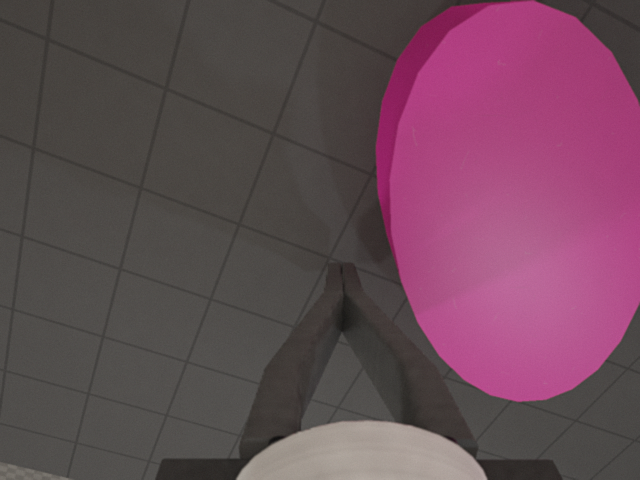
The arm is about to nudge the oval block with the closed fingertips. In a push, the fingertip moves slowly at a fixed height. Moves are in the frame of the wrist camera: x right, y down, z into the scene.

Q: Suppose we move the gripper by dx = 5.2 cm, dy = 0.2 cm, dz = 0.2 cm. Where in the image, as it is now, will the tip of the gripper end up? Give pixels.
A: [468, 291]

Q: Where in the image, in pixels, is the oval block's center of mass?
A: [503, 223]

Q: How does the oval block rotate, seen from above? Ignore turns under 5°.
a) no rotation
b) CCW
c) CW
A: b
